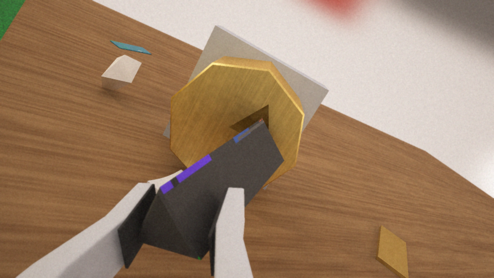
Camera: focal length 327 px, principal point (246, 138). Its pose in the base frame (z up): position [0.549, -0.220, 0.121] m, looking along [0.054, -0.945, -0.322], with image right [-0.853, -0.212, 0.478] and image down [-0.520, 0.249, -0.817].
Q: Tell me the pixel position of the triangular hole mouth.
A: (255, 127)
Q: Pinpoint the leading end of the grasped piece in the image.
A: (262, 143)
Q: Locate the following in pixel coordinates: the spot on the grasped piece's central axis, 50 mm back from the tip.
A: (231, 171)
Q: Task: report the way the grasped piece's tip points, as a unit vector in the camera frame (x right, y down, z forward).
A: [0.39, -0.29, 0.87]
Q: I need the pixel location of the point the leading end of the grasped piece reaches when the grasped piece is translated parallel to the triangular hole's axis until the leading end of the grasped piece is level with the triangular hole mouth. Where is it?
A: (263, 136)
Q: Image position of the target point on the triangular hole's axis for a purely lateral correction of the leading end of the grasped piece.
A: (253, 133)
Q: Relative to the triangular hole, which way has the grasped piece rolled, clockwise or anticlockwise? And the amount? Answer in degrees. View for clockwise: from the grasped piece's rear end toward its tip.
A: Anticlockwise, 29°
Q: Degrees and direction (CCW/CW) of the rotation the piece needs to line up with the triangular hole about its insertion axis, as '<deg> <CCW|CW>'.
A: 29 CW
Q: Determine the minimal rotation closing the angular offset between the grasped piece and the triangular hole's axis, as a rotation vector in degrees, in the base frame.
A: [8, 1, 16]
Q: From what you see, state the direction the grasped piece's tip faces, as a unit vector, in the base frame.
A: [-0.13, -0.98, 0.14]
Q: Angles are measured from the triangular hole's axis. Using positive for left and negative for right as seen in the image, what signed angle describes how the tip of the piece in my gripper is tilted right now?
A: -18°
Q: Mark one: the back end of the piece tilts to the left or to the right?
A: left
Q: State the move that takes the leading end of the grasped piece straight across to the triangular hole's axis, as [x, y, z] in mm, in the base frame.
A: [8.8, 1.3, 3.4]
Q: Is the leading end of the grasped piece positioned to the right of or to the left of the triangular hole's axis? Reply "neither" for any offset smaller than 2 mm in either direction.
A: Right
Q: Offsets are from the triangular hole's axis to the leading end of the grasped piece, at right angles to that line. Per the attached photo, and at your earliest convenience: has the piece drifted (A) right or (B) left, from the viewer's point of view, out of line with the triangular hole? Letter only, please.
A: A
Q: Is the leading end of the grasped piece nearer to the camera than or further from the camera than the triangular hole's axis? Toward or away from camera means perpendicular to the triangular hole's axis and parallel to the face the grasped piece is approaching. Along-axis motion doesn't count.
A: Further
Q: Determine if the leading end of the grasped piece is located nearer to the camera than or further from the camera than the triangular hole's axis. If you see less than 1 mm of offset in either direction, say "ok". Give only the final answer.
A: Further
